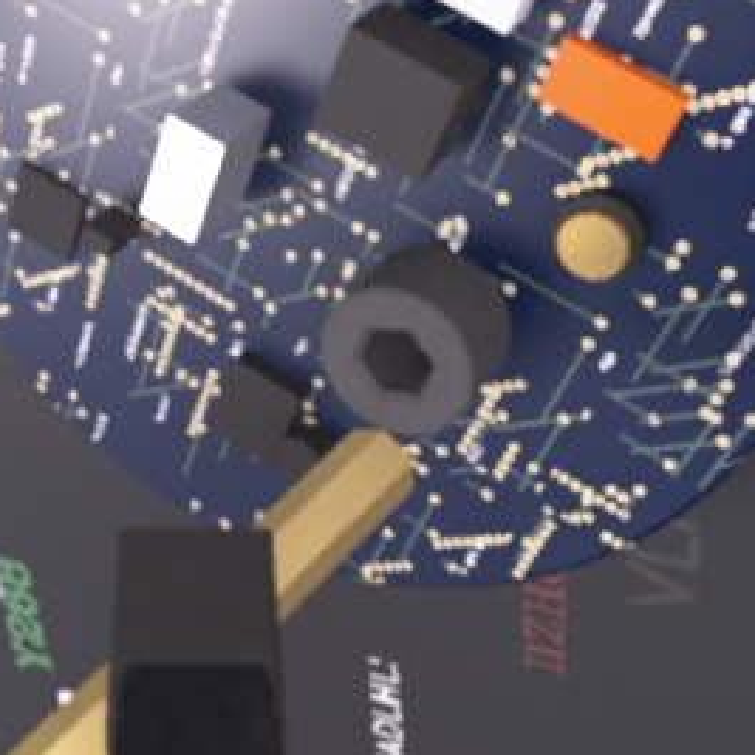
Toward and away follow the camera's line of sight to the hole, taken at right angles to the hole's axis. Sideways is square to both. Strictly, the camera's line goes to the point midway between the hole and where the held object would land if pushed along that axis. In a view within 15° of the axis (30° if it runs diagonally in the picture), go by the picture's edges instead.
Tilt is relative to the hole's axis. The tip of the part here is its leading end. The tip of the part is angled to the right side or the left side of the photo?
It is angled to the right side.

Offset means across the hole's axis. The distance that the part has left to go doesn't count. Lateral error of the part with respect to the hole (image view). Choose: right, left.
Right

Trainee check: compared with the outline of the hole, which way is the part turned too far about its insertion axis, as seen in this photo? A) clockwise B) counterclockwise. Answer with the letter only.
B

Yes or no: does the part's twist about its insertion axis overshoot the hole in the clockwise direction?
No

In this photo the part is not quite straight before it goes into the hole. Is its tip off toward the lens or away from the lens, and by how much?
Toward the lens, 16.1°

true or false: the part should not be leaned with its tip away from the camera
false
